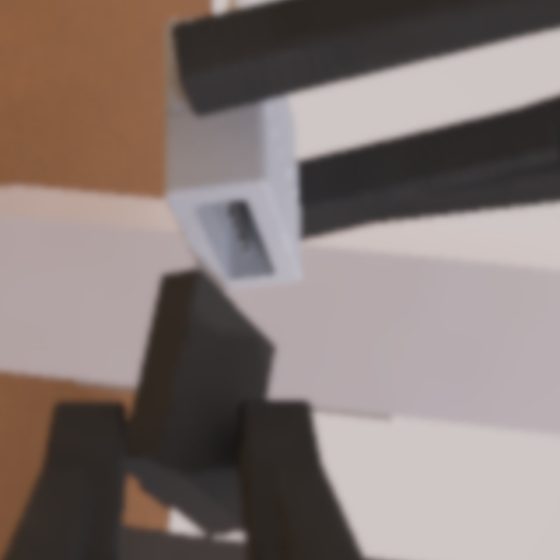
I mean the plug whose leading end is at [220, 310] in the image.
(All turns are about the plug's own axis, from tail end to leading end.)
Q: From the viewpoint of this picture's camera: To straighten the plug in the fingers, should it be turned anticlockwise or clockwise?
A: Clockwise
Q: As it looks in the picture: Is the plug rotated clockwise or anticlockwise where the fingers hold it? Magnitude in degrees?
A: Anticlockwise, 31.4°
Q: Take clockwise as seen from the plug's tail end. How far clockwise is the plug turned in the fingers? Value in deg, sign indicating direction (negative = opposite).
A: -31.4
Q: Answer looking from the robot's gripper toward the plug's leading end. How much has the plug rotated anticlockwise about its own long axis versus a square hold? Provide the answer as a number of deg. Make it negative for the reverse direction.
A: 31.4
